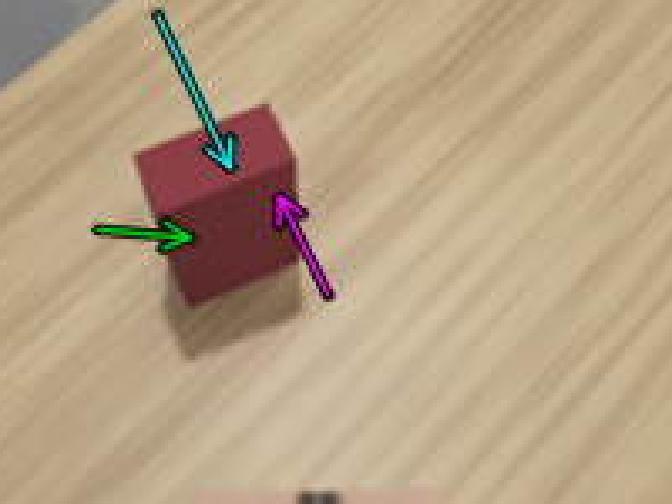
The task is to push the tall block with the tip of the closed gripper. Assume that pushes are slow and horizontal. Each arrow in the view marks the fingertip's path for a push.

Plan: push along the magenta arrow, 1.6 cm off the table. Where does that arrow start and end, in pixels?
From (328, 296) to (279, 196)

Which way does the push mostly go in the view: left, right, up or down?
up

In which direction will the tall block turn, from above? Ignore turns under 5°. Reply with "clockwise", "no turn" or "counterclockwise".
counterclockwise
